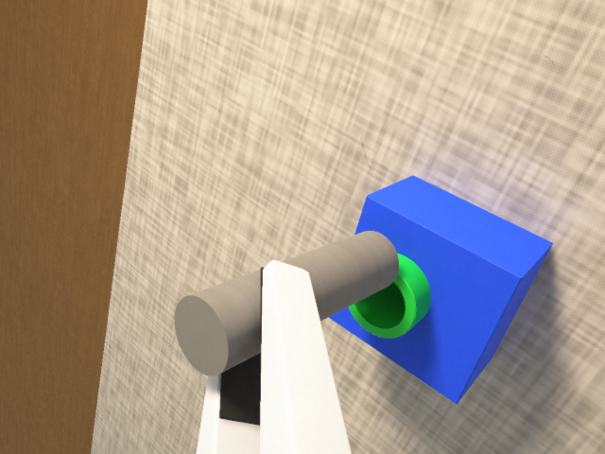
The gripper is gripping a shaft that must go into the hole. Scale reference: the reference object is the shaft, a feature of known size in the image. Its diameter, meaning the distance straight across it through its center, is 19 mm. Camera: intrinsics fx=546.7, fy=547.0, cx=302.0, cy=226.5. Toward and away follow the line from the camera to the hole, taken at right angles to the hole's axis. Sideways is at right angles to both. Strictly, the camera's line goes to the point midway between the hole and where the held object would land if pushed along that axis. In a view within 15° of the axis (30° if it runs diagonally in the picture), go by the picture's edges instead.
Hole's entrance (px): (378, 301)
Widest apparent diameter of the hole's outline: 61 px
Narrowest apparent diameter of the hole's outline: 46 px
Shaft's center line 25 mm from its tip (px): (324, 281)
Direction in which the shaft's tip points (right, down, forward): [0.66, -0.20, 0.73]
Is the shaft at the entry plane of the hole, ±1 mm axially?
Yes
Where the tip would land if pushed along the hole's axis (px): (374, 258)
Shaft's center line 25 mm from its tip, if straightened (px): (328, 287)
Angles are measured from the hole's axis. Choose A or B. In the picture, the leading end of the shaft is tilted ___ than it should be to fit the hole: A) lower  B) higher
A
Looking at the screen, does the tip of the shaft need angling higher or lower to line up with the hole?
Higher
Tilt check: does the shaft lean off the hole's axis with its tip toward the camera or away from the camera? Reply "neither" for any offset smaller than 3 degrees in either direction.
neither
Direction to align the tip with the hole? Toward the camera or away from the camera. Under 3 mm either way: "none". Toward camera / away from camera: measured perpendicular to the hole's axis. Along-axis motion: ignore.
Away
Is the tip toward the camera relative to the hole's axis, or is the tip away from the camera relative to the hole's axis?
Toward
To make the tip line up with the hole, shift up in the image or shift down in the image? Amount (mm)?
Down, 11.8 mm
